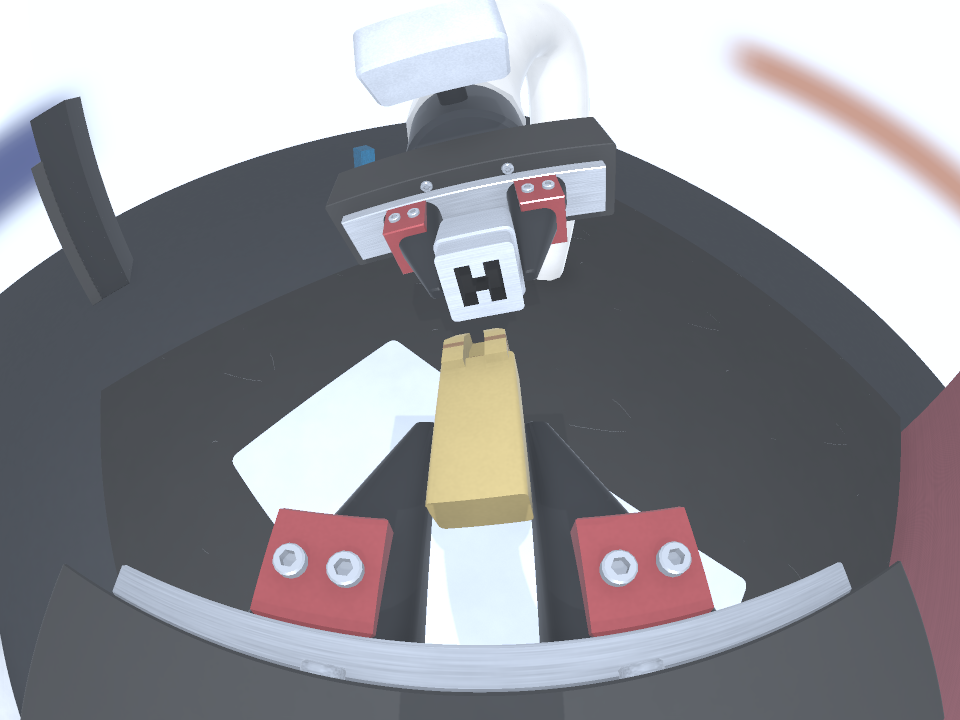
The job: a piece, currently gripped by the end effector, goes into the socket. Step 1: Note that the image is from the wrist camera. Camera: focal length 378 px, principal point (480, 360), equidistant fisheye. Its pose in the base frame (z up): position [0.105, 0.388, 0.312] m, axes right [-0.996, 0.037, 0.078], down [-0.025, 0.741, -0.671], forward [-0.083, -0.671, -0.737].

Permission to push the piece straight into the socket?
Yes. It's lined up and straight, so slide it straight in.
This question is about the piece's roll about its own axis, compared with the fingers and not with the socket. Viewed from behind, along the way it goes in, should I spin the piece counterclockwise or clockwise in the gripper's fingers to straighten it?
clockwise
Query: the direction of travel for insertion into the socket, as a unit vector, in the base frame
[-0.05, -0.99, -0.15]
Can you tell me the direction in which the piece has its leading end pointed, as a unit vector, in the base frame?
[-0.05, -0.99, -0.15]
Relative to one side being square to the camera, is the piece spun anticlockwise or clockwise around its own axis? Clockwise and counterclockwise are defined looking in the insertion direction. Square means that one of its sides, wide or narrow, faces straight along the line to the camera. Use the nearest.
Anticlockwise
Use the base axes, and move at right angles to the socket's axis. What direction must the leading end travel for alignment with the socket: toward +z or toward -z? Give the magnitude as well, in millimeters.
0.2 mm -z
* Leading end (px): (480, 347)
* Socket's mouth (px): (480, 283)
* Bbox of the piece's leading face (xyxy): [457, 327, 503, 366]
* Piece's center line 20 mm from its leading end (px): (480, 406)
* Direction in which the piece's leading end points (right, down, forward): [0.00, -0.63, 0.78]
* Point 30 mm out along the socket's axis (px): (480, 337)
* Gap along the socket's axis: 34.8 mm
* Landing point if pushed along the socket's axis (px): (480, 283)
